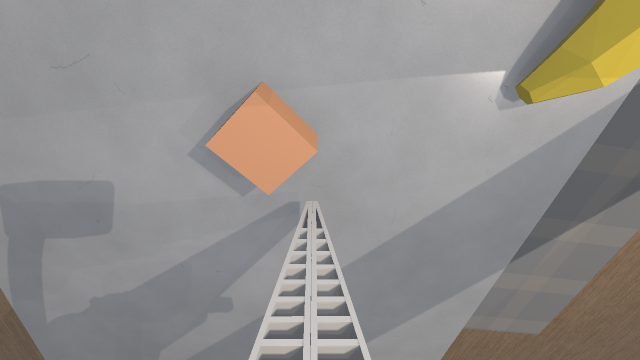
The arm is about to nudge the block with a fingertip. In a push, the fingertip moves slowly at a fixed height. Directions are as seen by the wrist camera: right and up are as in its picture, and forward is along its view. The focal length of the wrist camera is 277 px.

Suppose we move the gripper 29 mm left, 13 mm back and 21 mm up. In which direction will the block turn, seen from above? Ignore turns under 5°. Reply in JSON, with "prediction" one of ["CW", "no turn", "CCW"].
{"prediction": "CW"}

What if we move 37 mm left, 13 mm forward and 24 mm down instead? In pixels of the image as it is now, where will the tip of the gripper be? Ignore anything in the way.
(252, 250)
